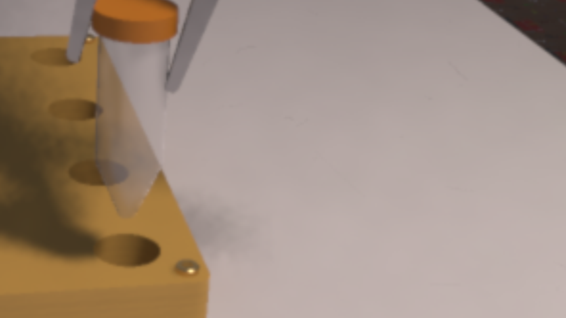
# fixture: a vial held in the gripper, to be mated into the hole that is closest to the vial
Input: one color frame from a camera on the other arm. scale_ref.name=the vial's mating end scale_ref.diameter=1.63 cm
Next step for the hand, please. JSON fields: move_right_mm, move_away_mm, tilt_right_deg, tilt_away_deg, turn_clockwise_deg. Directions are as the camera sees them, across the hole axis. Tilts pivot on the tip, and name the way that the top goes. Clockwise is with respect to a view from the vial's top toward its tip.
{"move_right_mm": 0.5, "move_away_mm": 5.9, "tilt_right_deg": 0, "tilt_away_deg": 0, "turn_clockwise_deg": 0}
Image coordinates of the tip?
(126, 214)
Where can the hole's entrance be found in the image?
(127, 249)
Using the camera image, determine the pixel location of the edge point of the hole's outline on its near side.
(126, 266)
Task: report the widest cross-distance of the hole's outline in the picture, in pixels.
68
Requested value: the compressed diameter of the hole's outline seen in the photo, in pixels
33
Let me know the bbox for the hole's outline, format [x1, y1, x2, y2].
[93, 233, 160, 267]
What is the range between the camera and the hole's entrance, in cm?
32.9 cm
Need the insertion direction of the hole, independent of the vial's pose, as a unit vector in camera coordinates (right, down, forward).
[-0.09, 0.87, 0.48]
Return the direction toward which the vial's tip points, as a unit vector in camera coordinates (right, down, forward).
[-0.09, 0.87, 0.48]
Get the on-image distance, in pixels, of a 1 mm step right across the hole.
4.0
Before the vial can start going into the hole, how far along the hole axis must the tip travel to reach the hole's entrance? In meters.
0.0133 m
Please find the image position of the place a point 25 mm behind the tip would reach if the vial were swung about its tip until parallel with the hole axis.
(130, 120)
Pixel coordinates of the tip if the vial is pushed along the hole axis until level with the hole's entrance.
(124, 261)
